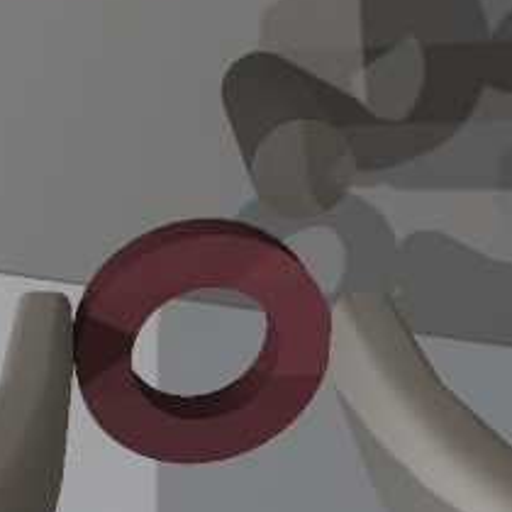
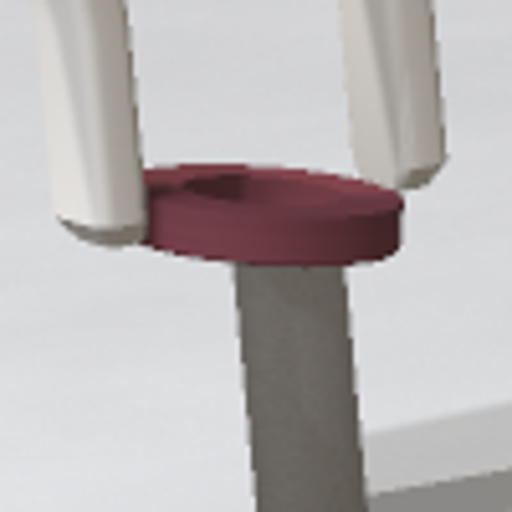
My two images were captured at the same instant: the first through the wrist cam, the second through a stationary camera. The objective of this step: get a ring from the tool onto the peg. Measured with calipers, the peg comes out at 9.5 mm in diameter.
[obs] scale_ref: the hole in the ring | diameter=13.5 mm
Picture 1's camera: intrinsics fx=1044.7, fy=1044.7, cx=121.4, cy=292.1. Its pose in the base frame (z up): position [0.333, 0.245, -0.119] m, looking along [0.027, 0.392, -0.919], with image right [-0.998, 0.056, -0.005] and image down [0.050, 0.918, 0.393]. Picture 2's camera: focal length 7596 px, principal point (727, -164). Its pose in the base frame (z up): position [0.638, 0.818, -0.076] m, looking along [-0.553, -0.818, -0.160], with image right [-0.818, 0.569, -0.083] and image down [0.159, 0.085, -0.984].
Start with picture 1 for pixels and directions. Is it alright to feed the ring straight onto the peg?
No. Tilt the ring's rear end 8° left and 6° to the near side, pivoting on its leading end. Move the ring 14 mm right and 10 mm to the near side. Then push it straight on.
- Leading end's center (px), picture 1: (195, 333)
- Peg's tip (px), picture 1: (302, 170)
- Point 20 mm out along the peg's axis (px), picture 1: (344, 246)
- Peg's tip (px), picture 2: (288, 258)
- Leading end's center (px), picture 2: (259, 240)
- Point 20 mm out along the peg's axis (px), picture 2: (266, 27)
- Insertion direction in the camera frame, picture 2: [0.08, 0.98, 0.16]
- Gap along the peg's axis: 5 mm
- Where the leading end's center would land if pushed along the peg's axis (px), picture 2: (265, 304)
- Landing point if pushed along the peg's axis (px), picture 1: (192, 309)
